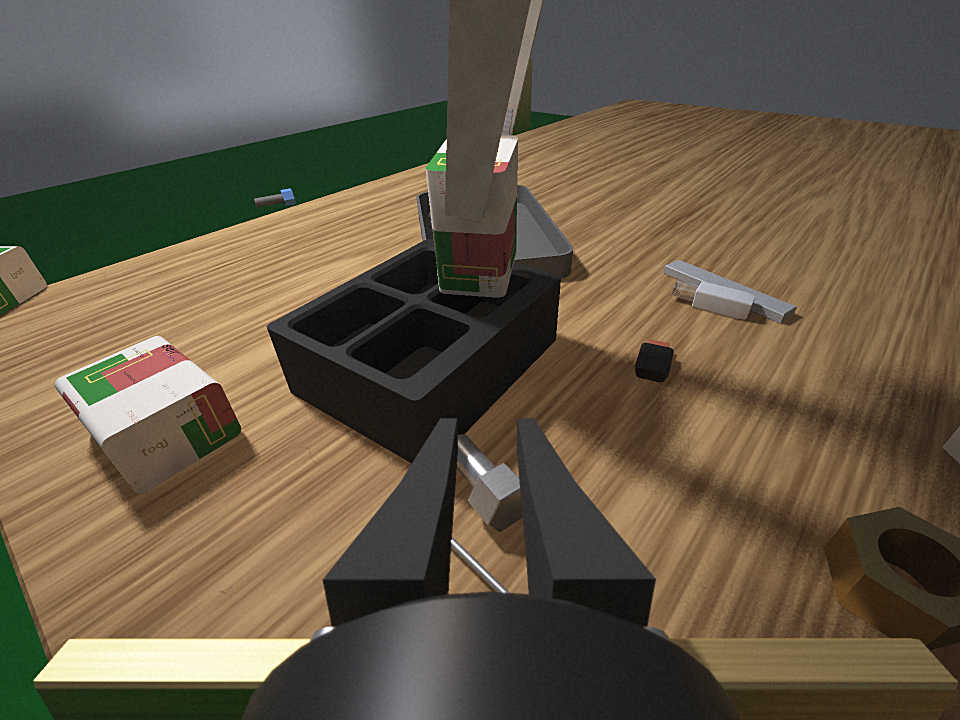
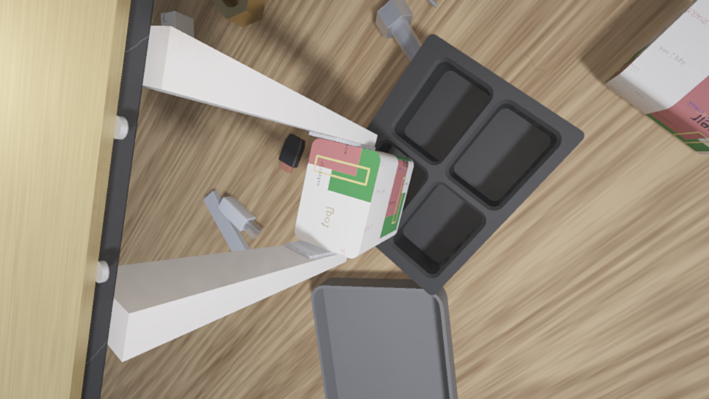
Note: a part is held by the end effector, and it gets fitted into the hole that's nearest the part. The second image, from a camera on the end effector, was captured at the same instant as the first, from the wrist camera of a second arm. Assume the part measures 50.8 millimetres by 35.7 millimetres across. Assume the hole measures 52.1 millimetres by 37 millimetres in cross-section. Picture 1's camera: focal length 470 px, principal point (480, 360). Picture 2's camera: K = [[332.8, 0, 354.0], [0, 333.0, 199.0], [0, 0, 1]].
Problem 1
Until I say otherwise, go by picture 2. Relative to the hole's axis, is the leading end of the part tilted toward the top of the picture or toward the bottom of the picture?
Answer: down
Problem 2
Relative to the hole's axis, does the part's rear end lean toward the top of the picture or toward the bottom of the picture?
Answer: up
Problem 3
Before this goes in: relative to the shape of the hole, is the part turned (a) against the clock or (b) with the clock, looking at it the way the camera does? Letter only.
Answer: a
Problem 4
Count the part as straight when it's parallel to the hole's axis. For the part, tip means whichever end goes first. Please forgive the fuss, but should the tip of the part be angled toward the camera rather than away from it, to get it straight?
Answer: Yes
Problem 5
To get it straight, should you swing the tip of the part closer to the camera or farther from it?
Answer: closer
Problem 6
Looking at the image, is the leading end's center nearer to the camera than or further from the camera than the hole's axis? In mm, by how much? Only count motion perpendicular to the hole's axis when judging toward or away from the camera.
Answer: 0.0 mm
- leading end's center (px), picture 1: (479, 270)
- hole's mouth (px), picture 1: (481, 286)
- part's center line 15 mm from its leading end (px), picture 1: (478, 245)
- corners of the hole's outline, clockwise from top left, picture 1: (427, 297), (481, 262), (532, 276), (481, 317)
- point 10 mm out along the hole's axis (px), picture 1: (481, 271)
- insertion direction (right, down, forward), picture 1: [0.03, 0.79, 0.61]
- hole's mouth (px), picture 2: (382, 187)
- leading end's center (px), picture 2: (378, 192)
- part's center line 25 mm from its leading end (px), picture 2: (364, 193)
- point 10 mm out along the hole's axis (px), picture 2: (377, 189)
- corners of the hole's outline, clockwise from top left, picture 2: (384, 139), (428, 174), (381, 234), (342, 199)
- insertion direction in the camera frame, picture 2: [0.40, -0.13, 0.91]
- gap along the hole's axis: 9.7 mm
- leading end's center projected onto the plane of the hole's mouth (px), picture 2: (383, 190)
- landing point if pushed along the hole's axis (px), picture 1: (480, 285)
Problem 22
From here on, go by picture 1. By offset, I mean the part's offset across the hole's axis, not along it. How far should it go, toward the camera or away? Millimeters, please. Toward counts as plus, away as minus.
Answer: +1.7 mm
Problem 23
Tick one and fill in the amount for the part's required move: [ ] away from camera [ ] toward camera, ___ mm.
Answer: Toward camera, 1.7 mm
